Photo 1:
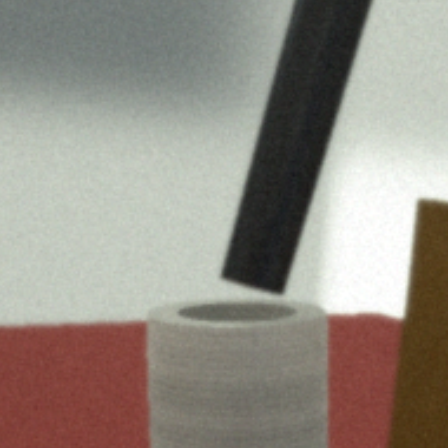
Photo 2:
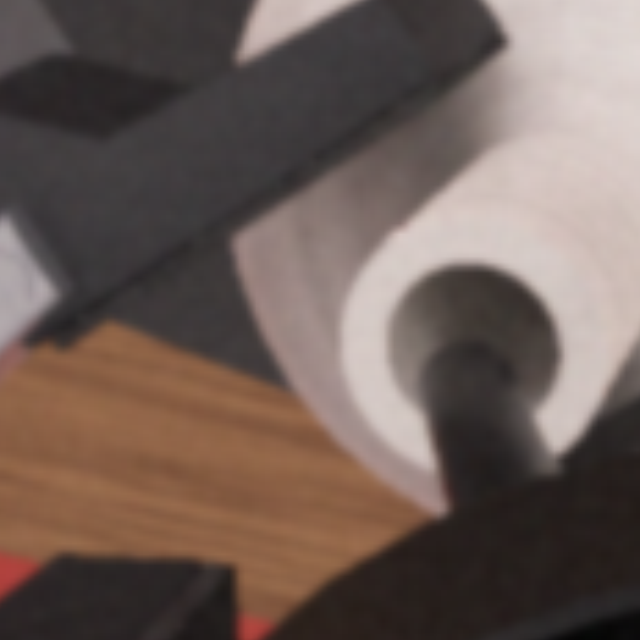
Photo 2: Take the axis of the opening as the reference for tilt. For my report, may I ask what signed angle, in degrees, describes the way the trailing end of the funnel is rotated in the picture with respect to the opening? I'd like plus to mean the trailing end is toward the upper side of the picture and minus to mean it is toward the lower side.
-6°
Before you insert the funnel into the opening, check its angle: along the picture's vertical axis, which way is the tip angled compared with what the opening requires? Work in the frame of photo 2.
Up
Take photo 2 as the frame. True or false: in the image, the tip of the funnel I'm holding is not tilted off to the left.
False
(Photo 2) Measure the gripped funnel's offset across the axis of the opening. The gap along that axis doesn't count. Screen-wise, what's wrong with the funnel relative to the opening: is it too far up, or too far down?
It's too far down on the screen.
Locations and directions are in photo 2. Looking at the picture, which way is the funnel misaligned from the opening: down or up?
Down
